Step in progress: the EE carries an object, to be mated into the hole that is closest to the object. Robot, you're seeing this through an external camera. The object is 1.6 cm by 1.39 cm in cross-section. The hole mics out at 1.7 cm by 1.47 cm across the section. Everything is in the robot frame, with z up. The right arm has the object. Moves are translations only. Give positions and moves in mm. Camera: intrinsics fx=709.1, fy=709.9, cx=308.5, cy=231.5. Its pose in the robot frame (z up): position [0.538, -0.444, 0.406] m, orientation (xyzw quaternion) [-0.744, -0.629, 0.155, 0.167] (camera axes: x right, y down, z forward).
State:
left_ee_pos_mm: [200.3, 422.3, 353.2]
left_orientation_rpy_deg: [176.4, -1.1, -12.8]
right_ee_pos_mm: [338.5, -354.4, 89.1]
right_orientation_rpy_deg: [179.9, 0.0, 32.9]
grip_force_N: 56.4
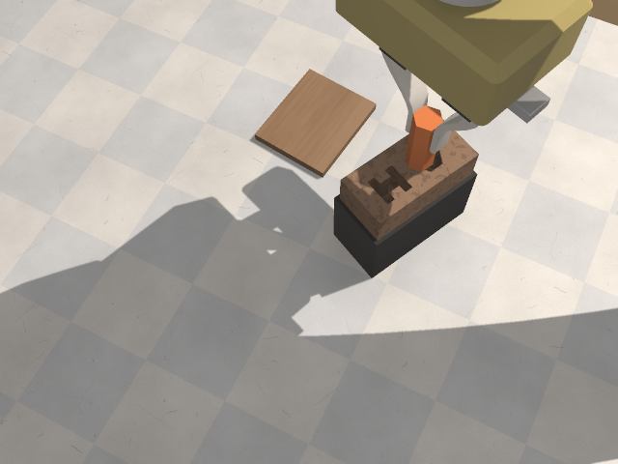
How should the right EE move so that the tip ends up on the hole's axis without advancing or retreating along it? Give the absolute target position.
[337.9, -349.1, 89.1]

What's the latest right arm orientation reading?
[179.9, 0.0, 32.9]

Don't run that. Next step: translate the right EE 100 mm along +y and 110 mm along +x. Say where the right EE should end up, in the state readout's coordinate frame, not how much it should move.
[448.5, -254.4, 89.1]
